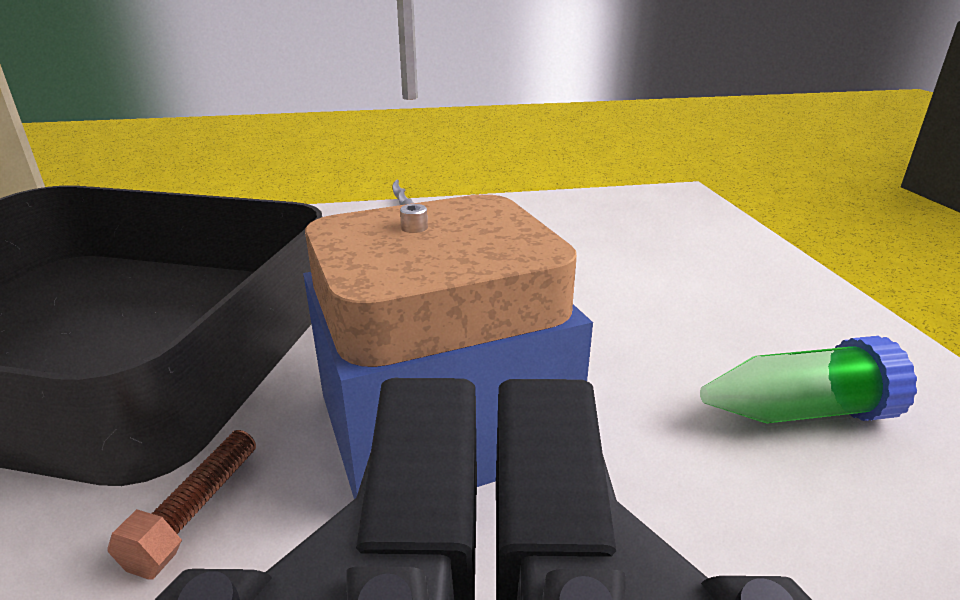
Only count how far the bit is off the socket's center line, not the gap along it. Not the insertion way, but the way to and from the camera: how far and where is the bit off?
4.6 mm too far from the camera

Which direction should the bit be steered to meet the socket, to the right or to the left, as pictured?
It should be steered to the left.

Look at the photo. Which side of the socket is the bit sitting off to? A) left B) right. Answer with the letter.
B

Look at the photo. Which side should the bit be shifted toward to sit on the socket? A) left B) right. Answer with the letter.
A
